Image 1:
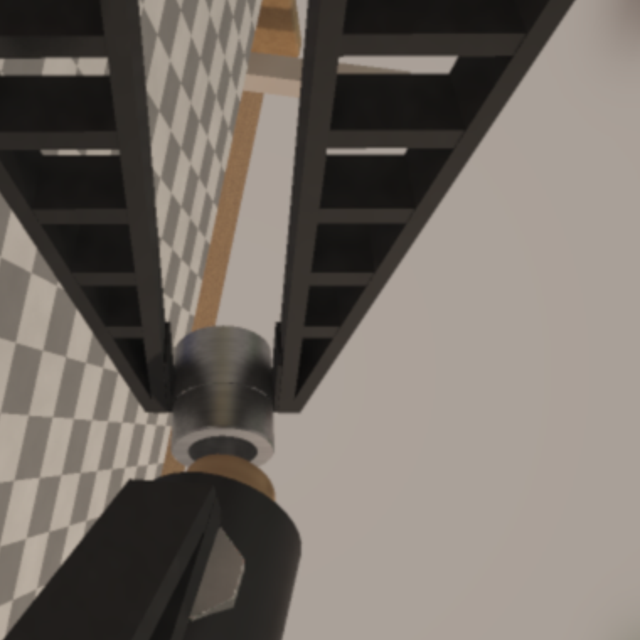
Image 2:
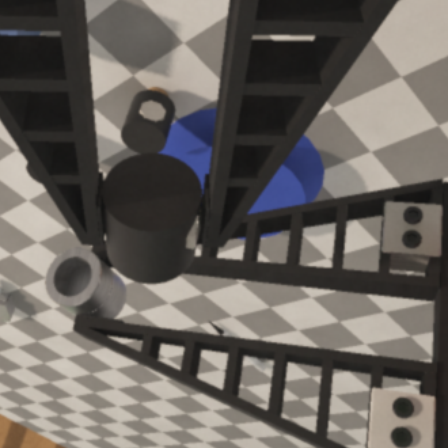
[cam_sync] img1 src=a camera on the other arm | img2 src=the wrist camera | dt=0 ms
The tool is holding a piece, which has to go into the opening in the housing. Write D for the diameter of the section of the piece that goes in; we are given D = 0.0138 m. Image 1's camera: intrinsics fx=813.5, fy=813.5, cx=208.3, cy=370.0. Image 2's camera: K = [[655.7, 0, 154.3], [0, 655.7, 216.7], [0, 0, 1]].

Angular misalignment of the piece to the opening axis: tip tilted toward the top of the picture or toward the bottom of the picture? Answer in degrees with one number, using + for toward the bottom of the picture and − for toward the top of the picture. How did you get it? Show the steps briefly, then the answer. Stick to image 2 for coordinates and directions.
Tip at (151, 262)
30 mm back along its center line: (152, 197)
If it were straight, that would be at (111, 220)
The difference has a component of 20.8 px toward the top of the picture
At about 3.69 px/mm, that's 20.8 / 3.69 = 5.6 mm
Its rear end leans asin(5.6 / 30) = 11° that way, so its tip points toward the bottom of the picture
Final answer: 11
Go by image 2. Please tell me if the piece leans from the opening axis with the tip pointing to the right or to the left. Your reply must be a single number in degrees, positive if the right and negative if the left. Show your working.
Tip at (151, 262)
30 mm back along its center line: (152, 197)
If it were straight, that would be at (111, 220)
The difference has a component of 37.5 px to the right
At about 3.89 px/mm, that's 37.5 / 3.89 = 9.6 mm
Its rear end leans asin(9.6 / 30) = 19° that way, so its tip points to the left
Final answer: -19
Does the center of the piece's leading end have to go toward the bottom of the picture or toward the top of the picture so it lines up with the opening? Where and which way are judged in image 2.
up
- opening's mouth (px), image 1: (222, 452)
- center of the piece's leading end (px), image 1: (230, 486)
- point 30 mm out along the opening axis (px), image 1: (222, 601)
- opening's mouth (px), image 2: (72, 276)
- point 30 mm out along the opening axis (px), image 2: (29, 243)
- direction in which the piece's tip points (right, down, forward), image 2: [-0.01, 0.59, 0.81]
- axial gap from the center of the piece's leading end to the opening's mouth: 24.4 mm
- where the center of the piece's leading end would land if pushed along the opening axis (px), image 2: (176, 289)
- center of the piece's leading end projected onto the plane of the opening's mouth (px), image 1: (229, 348)
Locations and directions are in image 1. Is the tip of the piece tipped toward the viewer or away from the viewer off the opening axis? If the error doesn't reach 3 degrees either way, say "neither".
away
